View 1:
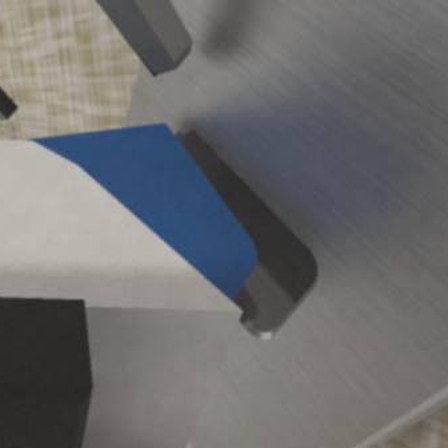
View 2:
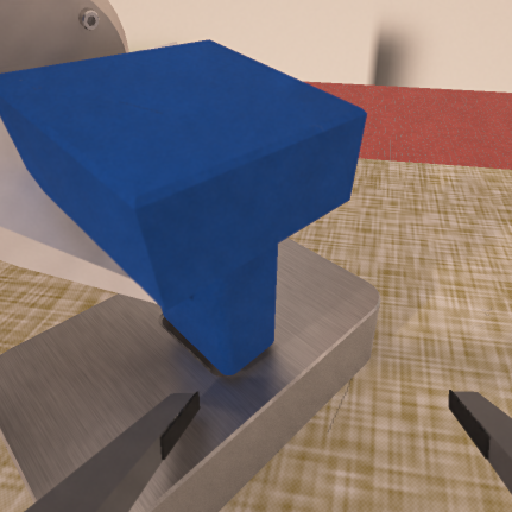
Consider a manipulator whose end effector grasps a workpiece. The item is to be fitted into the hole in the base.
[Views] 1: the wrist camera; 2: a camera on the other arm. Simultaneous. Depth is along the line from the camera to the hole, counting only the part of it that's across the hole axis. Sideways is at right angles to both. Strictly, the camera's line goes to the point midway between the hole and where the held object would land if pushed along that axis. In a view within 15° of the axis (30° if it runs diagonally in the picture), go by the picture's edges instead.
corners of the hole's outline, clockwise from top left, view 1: (183,123), (322,269), (260,342), (151,205)
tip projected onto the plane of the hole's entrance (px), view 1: (209,212)
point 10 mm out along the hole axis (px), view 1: (178,246)
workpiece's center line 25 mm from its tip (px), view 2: (210,273)
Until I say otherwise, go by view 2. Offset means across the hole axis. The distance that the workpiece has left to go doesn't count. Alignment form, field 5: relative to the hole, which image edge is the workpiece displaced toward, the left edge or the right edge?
Right edge
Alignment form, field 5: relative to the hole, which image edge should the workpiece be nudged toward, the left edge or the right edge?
Left edge
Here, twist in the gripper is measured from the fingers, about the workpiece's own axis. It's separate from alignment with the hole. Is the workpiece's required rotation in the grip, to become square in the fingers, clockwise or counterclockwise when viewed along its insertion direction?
Counterclockwise
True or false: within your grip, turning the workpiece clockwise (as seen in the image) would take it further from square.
True
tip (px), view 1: (187,219)
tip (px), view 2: (218,324)
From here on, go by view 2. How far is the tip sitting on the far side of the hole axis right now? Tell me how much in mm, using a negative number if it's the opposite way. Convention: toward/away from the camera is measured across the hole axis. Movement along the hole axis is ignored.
-4.4
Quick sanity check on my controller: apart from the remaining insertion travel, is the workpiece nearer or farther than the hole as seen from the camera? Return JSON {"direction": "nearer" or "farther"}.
{"direction": "nearer"}
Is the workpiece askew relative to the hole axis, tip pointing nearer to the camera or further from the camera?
further
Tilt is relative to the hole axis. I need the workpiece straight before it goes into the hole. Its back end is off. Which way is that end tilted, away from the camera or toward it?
Toward the camera.
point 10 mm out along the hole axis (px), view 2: (209,307)
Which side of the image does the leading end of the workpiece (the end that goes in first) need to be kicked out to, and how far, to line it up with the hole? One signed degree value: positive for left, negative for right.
-3°
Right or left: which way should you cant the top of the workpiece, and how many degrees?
Left, 3 degrees
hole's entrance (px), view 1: (221,231)
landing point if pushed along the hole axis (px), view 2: (220,335)
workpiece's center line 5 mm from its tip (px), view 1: (163,223)
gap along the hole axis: 5.3 mm
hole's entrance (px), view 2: (214,327)
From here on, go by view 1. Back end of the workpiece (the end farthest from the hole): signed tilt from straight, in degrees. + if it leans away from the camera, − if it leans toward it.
3°
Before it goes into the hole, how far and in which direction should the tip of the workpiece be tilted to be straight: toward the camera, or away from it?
3° away from the camera
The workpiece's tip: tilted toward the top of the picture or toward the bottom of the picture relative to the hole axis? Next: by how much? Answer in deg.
down, 7 degrees
